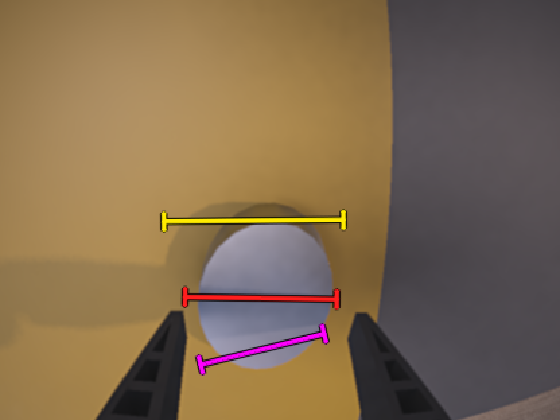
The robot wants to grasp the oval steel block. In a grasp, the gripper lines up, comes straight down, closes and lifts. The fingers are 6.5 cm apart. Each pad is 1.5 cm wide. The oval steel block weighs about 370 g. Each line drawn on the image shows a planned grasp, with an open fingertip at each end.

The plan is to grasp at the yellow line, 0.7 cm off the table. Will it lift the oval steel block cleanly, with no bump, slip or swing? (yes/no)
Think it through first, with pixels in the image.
Open fingertips: (163, 221) and (343, 219)
Way in: clear.
The fingers overlap it by 0.7 cm from their tips.
They meet a corner or a slope.
That's too steep for friction to hold.
Answer: no
